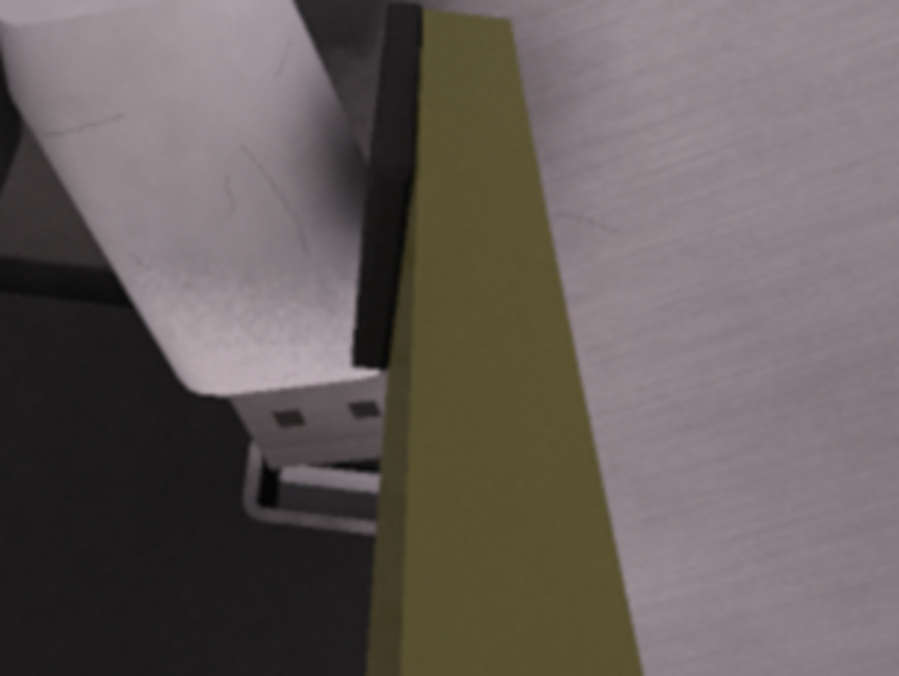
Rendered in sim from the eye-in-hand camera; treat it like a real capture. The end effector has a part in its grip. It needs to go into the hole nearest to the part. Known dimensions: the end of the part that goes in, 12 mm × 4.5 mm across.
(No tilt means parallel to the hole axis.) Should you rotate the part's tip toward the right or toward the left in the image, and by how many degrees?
Toward the left, 22°
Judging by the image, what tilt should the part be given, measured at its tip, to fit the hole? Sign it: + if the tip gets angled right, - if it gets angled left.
-22°
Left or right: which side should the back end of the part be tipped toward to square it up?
Right
